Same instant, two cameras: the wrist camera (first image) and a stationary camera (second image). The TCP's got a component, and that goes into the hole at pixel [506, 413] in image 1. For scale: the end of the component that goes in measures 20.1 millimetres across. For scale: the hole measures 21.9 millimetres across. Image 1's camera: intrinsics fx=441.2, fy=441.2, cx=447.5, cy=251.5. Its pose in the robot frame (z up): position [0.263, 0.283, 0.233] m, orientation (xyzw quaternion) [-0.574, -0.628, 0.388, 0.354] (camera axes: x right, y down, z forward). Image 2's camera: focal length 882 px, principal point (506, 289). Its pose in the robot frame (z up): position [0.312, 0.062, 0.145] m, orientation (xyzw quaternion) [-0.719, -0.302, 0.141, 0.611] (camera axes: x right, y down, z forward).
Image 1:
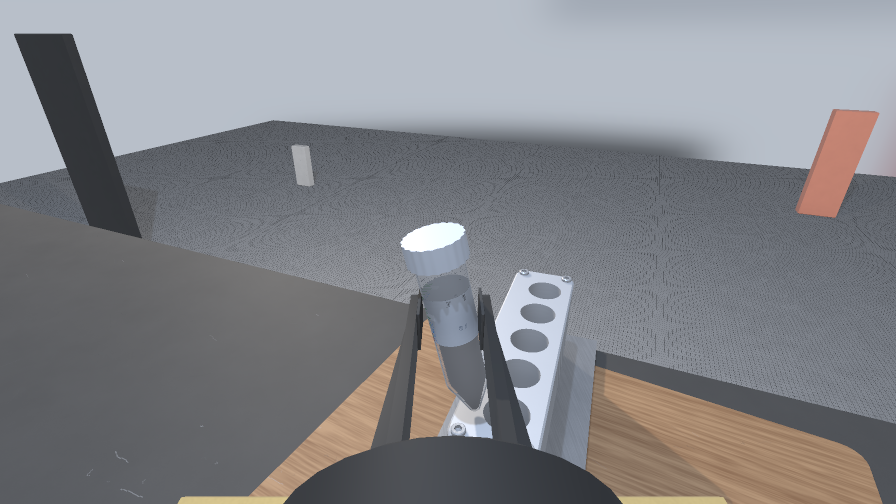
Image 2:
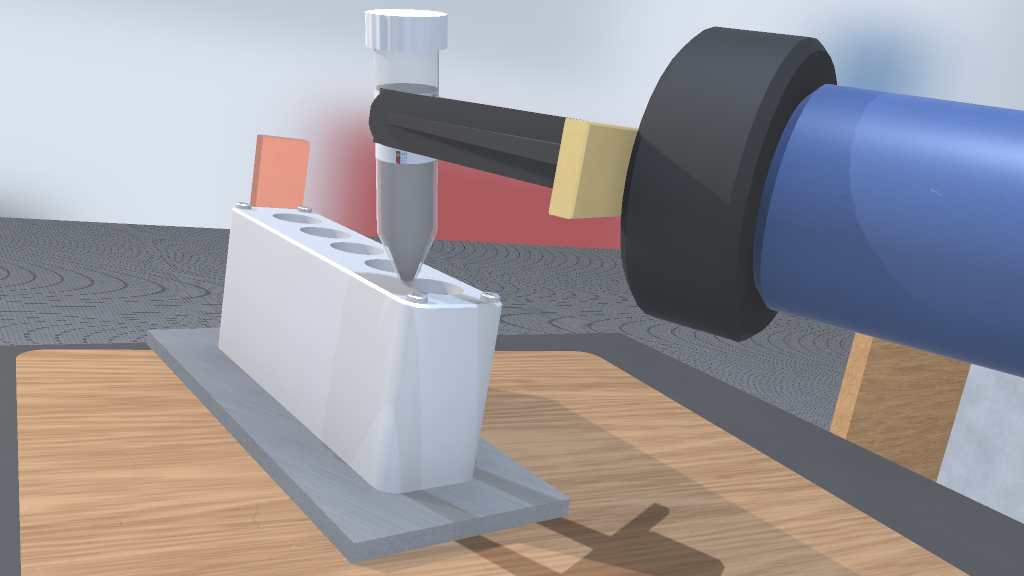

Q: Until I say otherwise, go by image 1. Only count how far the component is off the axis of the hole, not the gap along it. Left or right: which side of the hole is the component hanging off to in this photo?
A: left
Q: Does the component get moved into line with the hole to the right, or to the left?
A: right
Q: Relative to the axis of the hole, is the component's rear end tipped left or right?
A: Left
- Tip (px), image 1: (474, 407)
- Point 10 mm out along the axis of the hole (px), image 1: (508, 397)
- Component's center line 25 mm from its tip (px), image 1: (464, 365)
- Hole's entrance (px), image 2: (433, 286)
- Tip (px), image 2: (407, 281)
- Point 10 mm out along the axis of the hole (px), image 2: (437, 259)
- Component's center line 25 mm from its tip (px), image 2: (407, 211)
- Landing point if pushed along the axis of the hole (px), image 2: (406, 289)
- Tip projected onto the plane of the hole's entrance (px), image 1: (474, 412)
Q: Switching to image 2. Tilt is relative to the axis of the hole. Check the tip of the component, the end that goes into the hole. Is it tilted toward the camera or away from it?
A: Away from it
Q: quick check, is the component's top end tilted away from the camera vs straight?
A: no
